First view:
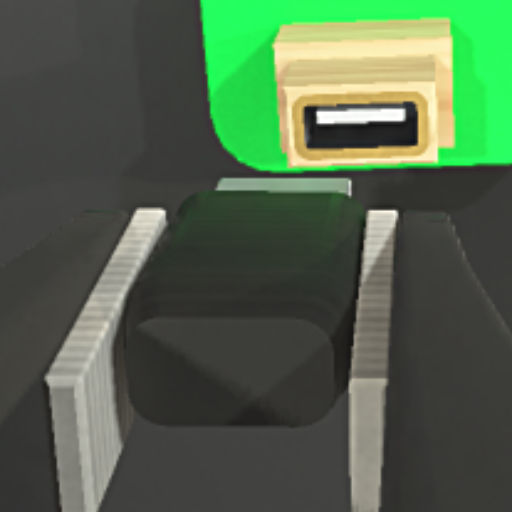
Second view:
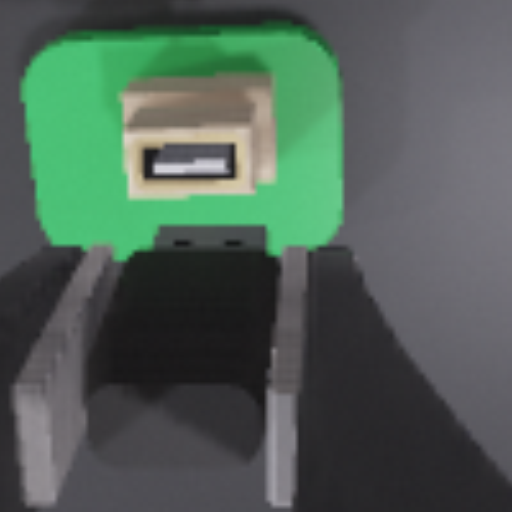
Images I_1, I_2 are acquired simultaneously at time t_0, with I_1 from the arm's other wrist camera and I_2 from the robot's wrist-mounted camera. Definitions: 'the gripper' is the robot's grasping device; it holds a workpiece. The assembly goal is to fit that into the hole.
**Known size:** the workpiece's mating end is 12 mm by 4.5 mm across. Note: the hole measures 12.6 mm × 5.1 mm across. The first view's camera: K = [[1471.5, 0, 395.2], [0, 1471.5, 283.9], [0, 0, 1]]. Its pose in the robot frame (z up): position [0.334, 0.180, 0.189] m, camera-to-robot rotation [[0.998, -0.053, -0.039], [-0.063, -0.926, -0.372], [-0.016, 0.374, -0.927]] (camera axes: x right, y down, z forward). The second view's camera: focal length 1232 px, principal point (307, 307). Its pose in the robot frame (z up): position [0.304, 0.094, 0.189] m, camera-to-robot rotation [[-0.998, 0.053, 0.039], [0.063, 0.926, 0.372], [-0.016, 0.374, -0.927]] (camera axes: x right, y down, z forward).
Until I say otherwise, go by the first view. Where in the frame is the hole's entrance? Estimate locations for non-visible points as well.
(360, 125)
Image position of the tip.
(286, 201)
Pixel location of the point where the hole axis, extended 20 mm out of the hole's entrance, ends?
(353, 182)
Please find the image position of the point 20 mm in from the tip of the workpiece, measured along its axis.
(263, 272)
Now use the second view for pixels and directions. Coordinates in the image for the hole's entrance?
(189, 162)
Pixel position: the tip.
(213, 243)
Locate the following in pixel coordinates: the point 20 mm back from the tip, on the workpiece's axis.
(196, 320)
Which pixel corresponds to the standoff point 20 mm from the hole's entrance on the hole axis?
(170, 208)
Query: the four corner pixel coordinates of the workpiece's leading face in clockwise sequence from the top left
(157, 224), (267, 224), (268, 263), (159, 262)
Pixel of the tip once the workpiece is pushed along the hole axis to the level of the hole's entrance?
(232, 171)
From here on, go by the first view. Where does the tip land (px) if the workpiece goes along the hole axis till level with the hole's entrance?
(309, 115)
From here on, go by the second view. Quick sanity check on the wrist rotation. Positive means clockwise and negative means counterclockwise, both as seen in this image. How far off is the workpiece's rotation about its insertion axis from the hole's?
2°
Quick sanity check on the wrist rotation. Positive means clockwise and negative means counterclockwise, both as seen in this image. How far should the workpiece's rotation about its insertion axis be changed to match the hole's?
-2°
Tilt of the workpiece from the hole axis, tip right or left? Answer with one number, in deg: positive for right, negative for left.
-1
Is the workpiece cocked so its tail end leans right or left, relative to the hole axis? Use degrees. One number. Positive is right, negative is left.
1
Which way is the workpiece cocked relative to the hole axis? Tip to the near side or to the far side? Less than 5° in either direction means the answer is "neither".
neither
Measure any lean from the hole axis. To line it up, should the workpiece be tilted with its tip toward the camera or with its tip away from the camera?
Tilt it 2° with its tip away from the camera.
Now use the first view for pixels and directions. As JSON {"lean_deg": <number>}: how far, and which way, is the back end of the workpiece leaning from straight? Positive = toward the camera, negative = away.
{"lean_deg": 2}
